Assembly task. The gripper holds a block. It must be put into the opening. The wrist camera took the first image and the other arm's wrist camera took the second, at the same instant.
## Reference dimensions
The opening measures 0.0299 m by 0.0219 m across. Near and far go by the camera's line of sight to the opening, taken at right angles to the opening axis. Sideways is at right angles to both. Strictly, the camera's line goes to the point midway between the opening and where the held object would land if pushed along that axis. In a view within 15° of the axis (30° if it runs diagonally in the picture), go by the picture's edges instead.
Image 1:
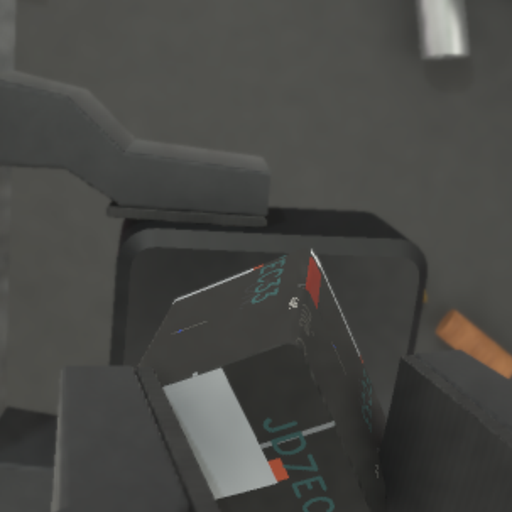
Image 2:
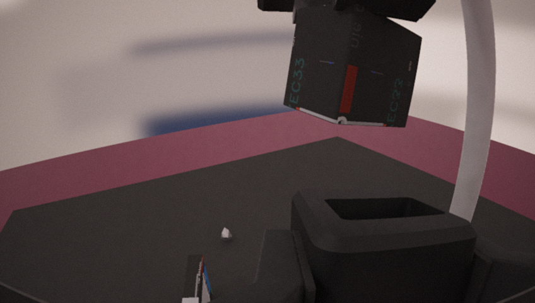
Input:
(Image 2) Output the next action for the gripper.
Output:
Tilt the block's back end 12° left and 11° away from the camera, pivoting on its leading end. Roll it 31° clockwise, as seen from its back end. Move the block 10.9 mm right and 4.5 mm away from the camera. Then push it straight in.
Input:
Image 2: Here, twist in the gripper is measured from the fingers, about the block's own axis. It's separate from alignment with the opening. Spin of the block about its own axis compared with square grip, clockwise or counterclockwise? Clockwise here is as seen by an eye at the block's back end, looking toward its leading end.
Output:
counterclockwise
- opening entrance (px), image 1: [250, 372]
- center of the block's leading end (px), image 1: [282, 365]
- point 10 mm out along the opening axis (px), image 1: [258, 398]
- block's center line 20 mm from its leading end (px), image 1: [261, 455]
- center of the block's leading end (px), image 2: [347, 115]
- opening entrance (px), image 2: [383, 206]
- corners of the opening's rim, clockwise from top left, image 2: [322, 199], [409, 196], [448, 213], [342, 220]
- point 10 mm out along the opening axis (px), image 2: [385, 170]
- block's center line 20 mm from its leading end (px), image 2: [360, 39]
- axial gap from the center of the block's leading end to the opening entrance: 24.2 mm
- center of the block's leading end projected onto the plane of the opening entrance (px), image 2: [343, 208]
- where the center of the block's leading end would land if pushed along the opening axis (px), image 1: [257, 305]
